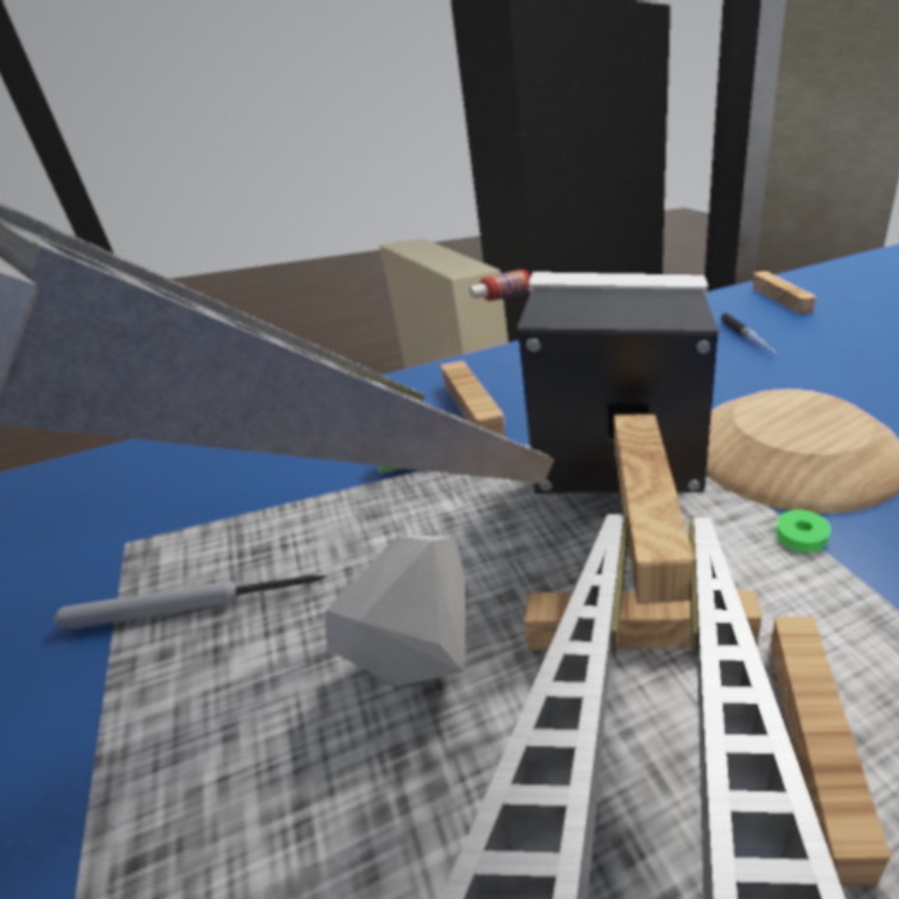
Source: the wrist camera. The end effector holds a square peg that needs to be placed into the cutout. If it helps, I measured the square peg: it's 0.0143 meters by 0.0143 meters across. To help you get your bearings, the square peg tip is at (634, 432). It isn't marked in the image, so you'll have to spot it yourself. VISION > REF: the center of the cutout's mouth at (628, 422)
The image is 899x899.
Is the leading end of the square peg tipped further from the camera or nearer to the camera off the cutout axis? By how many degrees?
1° further
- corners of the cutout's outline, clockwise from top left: (607, 404), (648, 404), (647, 439), (608, 439)
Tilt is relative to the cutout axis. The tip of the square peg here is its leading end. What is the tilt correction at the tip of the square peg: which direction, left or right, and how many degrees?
Right, 4°
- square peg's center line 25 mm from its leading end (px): (641, 466)
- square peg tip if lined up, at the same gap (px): (628, 444)
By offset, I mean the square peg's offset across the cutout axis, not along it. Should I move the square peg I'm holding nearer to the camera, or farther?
I should move it farther.
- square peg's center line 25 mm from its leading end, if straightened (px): (635, 468)
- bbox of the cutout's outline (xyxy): [607, 404, 648, 439]
